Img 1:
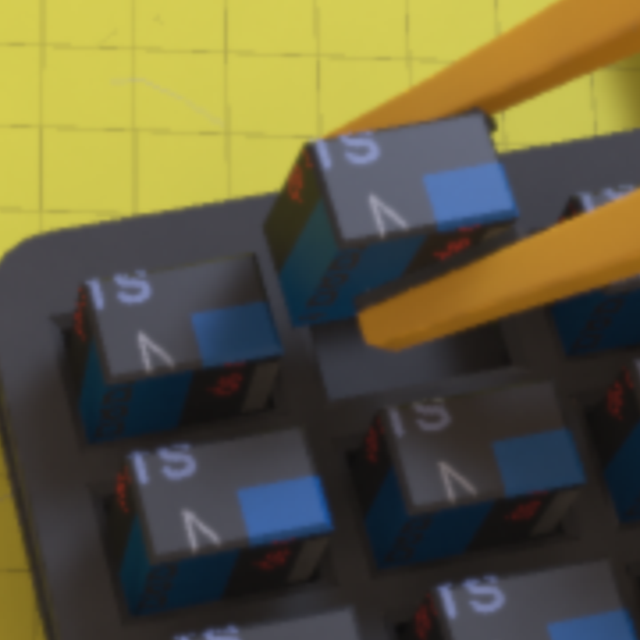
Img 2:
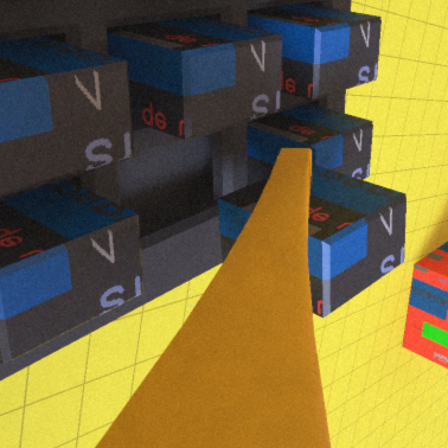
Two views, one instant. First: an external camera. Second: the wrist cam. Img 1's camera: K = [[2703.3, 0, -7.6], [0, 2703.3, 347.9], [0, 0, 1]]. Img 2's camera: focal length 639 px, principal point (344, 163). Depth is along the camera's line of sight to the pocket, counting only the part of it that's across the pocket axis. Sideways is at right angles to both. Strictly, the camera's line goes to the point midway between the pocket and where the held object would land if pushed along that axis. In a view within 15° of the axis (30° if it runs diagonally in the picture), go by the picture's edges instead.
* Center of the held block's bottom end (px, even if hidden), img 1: (360, 263)
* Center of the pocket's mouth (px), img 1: (407, 321)
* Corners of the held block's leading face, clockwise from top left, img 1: (268, 233), (423, 205), (452, 293), (295, 323)
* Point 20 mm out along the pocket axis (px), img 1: (434, 261)
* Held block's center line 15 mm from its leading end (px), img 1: (387, 219)
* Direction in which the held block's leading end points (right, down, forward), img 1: [-0.11, 0.36, 0.92]
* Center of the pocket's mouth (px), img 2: (180, 187)
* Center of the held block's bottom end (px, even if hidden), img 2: (262, 211)
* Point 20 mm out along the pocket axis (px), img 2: (250, 216)
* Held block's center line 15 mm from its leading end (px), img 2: (315, 232)
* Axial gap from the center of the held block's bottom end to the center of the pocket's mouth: 0.0153 m
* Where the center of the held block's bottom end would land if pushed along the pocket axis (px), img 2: (211, 190)
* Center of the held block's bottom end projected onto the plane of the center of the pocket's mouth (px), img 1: (342, 309)
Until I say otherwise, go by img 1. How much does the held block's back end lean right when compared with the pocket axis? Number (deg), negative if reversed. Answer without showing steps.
4
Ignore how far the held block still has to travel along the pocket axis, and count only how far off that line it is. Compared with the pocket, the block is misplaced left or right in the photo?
Left
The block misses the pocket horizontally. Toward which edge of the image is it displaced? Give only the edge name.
left
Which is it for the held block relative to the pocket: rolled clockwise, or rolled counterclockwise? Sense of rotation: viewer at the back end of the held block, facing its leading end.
Counterclockwise
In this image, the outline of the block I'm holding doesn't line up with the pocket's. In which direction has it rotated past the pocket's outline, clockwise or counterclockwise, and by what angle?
Counterclockwise, 2°.
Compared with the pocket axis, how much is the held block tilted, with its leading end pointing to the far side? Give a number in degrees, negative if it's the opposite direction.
0
